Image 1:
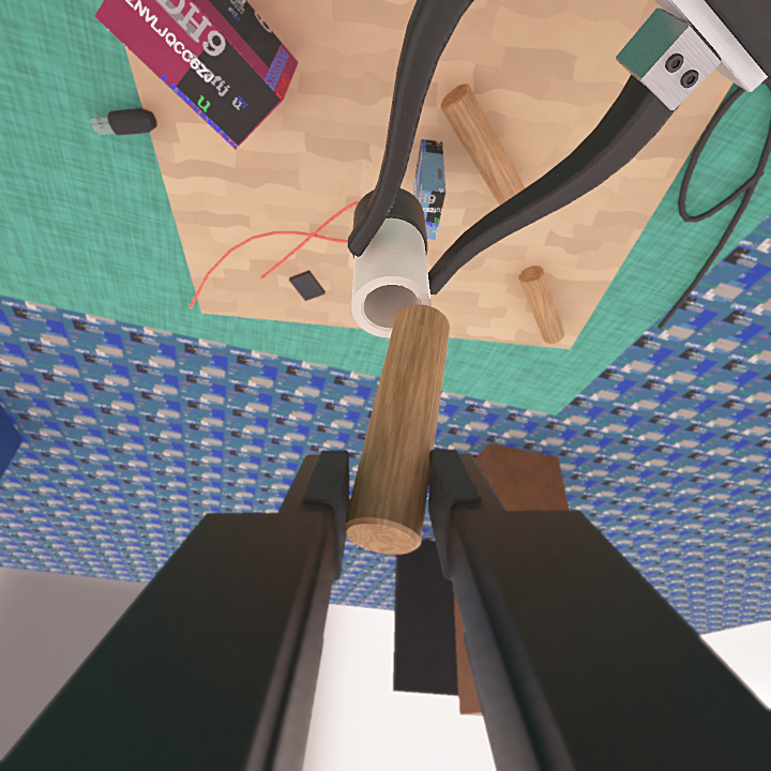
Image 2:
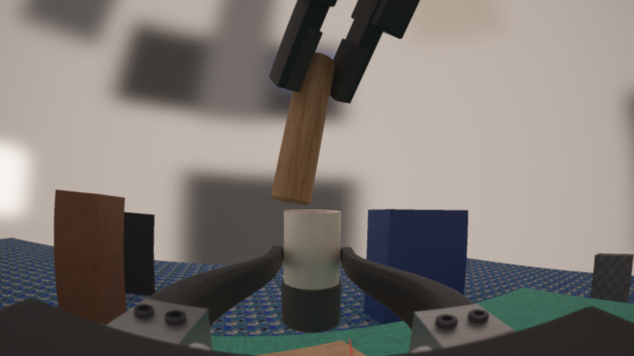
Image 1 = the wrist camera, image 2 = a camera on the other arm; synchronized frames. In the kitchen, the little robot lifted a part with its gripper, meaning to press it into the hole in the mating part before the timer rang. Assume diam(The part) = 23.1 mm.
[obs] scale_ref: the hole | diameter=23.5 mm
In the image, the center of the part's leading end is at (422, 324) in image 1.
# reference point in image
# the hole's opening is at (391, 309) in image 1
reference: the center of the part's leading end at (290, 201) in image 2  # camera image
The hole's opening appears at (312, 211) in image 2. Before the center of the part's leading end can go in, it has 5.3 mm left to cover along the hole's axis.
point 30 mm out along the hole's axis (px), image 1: (392, 361)
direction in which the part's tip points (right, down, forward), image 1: [0.18, -0.75, 0.63]
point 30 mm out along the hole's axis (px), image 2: (313, 159)
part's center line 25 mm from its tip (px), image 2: (298, 159)
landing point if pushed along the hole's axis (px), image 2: (290, 211)
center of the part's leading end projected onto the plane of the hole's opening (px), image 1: (421, 316)

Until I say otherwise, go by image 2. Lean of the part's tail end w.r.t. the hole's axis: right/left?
right

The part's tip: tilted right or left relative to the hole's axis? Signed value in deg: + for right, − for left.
-9

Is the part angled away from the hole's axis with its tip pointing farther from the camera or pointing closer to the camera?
closer

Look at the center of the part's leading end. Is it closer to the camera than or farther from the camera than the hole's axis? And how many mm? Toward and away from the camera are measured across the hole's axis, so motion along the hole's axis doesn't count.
3 mm closer
